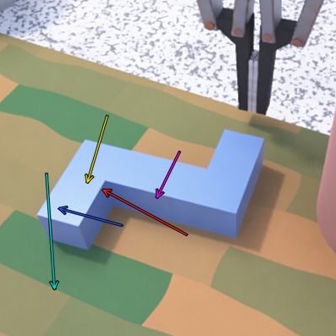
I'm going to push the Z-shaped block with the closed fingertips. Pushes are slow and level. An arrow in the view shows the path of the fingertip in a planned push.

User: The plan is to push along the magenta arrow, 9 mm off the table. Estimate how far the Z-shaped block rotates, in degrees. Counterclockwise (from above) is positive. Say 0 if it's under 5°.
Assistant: 0

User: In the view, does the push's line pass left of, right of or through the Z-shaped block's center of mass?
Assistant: Through it

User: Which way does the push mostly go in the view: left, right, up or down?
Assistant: down
